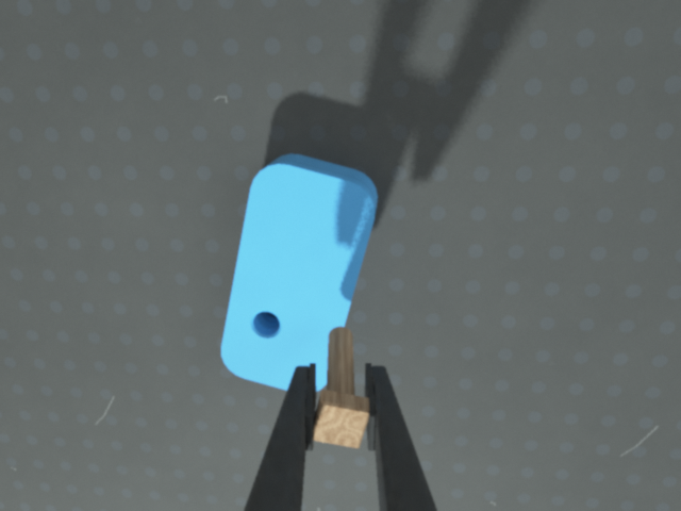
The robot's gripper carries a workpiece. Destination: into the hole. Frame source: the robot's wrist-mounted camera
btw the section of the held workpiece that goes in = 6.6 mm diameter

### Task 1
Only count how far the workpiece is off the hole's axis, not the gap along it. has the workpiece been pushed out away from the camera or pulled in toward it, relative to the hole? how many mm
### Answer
pulled in toward the camera, 10.2 mm
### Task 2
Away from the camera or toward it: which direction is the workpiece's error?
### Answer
Toward the camera.
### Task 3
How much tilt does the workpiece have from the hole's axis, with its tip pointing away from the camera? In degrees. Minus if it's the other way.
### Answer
-1
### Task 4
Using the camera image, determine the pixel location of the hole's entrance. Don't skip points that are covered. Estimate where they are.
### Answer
(266, 324)
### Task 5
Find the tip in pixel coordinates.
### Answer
(340, 335)
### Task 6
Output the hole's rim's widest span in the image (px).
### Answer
27
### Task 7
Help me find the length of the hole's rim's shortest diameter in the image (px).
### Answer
23
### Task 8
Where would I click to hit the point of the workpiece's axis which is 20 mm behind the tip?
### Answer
(340, 381)
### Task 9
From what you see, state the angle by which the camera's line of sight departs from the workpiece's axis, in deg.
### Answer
32
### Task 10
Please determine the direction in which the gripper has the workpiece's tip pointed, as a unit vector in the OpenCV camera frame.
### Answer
[0.00, -0.40, 0.92]
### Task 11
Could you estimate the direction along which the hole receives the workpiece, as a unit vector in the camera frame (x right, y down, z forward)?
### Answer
[0.11, -0.35, 0.93]
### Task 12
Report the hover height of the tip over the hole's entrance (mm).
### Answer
8.6
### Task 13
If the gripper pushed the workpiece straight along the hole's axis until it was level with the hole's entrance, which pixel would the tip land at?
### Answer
(343, 320)
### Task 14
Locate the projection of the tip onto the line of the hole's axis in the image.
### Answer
(258, 339)
